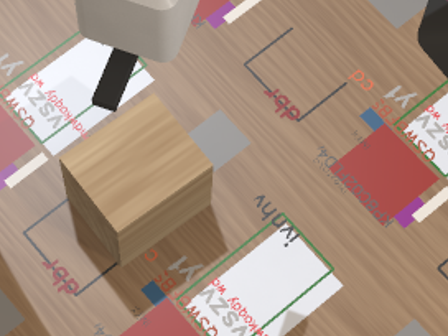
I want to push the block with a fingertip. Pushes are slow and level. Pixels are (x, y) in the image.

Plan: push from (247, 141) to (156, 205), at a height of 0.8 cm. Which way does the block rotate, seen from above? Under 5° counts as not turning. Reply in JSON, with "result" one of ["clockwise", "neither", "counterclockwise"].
{"result": "clockwise"}
